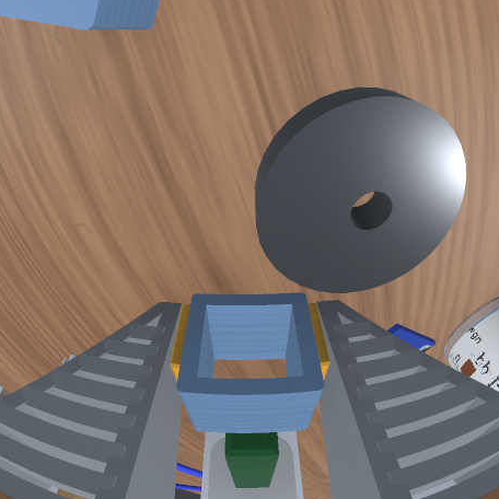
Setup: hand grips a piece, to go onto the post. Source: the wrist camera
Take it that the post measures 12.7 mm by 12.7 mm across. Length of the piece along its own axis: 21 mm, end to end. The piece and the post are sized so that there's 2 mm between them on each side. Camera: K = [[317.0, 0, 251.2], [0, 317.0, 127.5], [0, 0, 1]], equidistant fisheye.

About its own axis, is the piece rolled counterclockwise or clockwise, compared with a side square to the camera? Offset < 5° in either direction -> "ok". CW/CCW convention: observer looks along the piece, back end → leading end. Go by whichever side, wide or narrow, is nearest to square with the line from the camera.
ok
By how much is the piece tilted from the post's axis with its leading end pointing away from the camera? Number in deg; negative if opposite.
0
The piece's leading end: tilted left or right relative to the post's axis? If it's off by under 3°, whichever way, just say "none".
none
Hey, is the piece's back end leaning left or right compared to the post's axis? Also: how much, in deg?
0°
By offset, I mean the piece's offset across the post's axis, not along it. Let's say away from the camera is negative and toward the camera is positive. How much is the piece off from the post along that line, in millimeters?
-7 mm
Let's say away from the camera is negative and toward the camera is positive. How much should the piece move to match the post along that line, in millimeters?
+7 mm
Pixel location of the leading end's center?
(250, 388)
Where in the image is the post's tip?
(251, 433)
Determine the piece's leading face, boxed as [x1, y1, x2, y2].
[193, 347, 308, 431]
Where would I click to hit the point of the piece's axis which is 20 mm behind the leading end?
(249, 343)
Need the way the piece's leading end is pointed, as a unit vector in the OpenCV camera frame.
[0.00, 0.96, 0.29]
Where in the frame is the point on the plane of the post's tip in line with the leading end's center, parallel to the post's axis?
(250, 410)
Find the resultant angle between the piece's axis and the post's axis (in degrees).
0°
